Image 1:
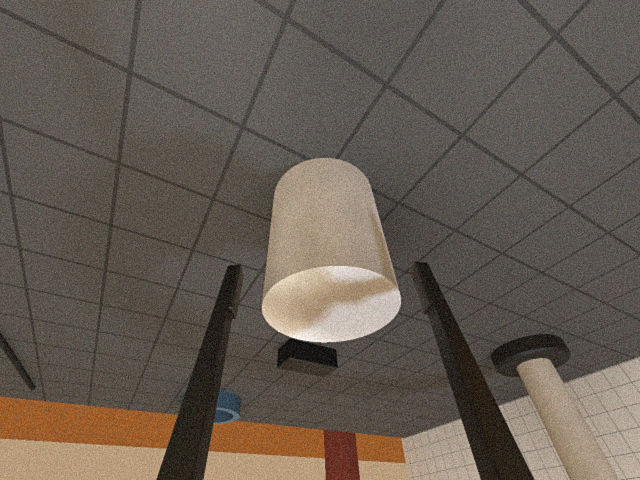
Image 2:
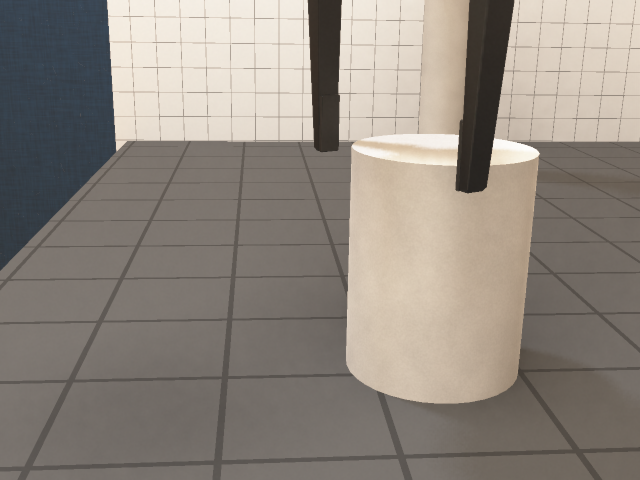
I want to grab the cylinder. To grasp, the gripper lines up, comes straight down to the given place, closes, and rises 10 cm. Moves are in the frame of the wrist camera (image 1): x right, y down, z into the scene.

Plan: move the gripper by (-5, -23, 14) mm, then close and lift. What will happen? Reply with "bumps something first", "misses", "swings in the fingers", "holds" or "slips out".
slips out
